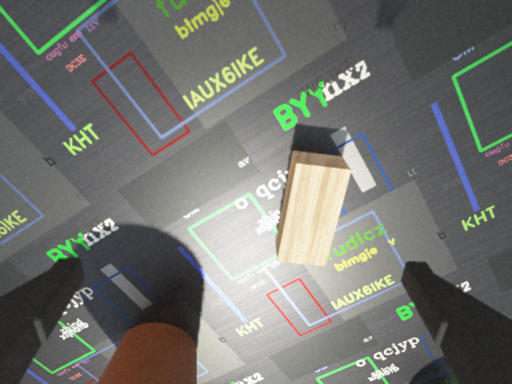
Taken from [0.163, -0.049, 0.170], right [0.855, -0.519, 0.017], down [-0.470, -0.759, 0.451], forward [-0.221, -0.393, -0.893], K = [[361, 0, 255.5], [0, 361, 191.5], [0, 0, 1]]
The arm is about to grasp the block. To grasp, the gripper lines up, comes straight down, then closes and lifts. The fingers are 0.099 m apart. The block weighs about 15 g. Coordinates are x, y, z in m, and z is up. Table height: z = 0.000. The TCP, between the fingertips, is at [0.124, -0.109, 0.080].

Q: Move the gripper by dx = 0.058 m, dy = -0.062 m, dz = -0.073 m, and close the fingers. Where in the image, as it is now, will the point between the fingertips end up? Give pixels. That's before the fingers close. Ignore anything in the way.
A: [402, 213]

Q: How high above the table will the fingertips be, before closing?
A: 0.007 m

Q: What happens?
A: A finger hits the block on the way in.

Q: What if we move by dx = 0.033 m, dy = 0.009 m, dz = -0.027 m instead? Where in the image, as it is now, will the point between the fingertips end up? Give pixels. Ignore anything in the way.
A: [312, 161]

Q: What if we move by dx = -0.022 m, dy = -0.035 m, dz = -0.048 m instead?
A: [244, 274]

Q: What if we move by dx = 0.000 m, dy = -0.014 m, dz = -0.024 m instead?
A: [265, 254]

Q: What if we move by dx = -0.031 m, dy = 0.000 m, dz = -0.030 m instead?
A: [181, 253]
